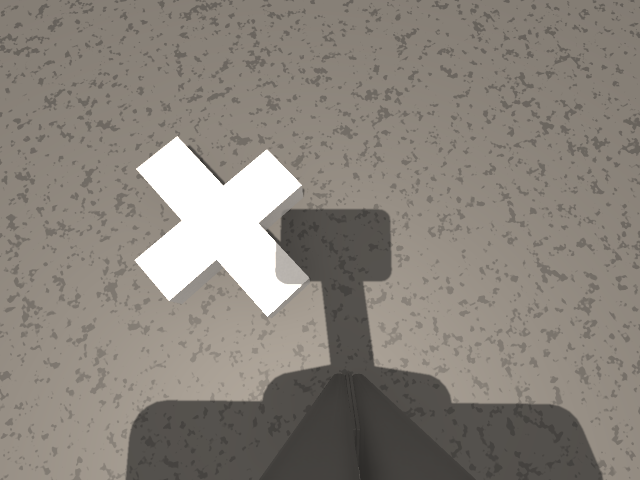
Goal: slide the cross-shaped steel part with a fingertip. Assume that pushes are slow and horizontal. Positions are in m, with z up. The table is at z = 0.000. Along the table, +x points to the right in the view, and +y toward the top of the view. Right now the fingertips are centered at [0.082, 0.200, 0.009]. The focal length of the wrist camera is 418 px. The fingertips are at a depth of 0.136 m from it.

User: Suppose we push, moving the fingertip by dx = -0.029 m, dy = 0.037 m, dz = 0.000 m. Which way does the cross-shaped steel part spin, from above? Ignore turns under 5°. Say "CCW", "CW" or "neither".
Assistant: neither

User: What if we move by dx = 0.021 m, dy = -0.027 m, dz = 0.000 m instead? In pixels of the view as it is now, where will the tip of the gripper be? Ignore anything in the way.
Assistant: [417, 479]
